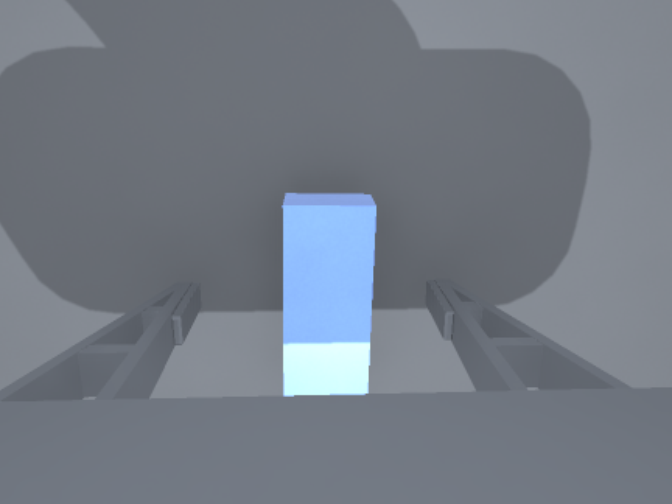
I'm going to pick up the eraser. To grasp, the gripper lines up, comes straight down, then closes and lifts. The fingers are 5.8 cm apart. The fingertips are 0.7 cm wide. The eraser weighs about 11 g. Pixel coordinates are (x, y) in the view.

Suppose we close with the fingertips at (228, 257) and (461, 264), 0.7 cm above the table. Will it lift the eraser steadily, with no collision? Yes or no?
Yes
